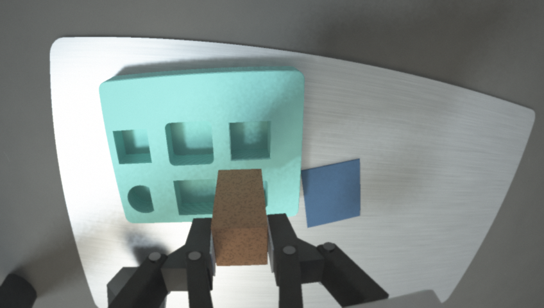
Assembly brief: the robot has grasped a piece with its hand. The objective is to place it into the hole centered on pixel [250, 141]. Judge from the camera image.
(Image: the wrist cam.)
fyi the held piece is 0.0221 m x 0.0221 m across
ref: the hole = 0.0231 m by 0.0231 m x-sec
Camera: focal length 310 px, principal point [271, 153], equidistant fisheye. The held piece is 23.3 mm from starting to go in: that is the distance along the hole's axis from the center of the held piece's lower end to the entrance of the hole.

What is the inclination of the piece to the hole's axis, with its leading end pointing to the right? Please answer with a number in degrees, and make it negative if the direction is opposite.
+2

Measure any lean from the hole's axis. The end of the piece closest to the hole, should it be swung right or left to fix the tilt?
It should be swung left.

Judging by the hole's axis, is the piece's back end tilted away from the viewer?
yes

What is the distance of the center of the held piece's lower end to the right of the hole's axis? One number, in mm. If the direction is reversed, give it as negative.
-8

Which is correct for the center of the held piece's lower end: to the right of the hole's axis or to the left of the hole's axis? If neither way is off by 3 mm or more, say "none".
left
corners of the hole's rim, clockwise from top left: [229, 122], [270, 121], [270, 158], [231, 160]
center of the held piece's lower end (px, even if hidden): [240, 187]
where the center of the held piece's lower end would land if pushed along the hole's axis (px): [239, 167]
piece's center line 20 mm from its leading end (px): [240, 209]

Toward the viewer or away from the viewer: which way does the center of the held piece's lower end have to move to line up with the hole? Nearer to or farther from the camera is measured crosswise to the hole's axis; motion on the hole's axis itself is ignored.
toward

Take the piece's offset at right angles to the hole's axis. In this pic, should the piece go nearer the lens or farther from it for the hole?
Nearer
